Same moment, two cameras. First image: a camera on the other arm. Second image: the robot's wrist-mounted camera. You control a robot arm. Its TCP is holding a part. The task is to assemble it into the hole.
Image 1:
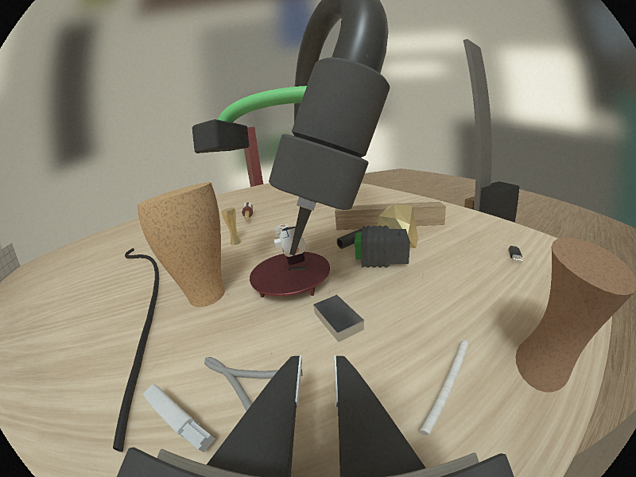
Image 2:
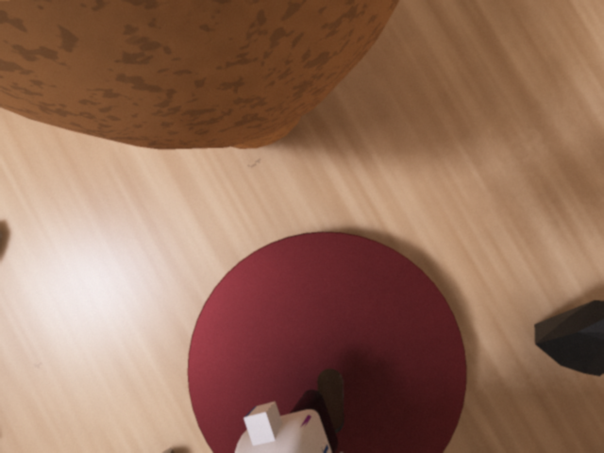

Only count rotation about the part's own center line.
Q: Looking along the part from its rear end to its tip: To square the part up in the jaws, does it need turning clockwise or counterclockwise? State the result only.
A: Clockwise
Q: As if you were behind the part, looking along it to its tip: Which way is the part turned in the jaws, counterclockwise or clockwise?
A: Counterclockwise
